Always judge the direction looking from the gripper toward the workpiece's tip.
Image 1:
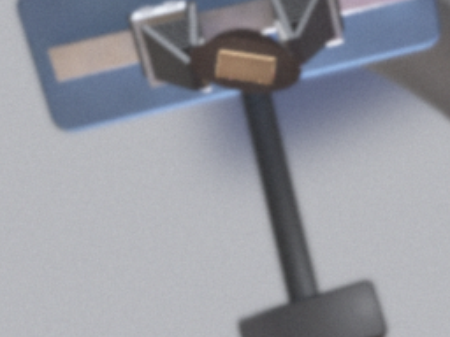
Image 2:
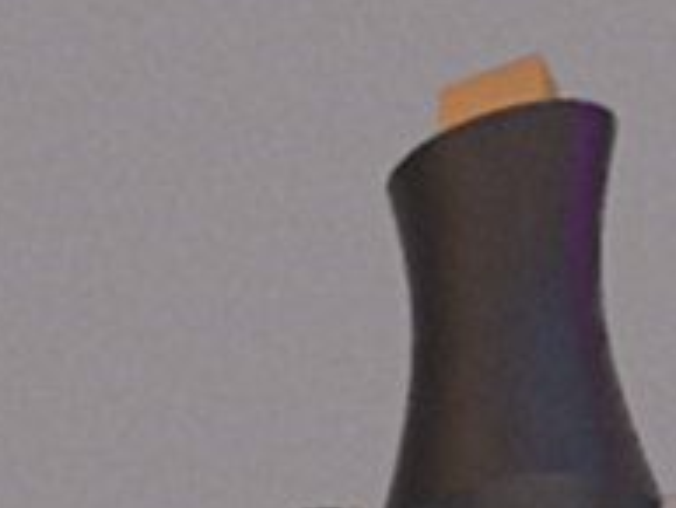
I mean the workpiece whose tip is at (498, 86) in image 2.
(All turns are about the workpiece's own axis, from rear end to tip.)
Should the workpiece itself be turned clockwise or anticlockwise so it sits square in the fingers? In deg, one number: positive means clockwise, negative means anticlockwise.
22
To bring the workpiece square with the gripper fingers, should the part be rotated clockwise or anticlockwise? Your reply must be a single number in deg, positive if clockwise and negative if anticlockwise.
22
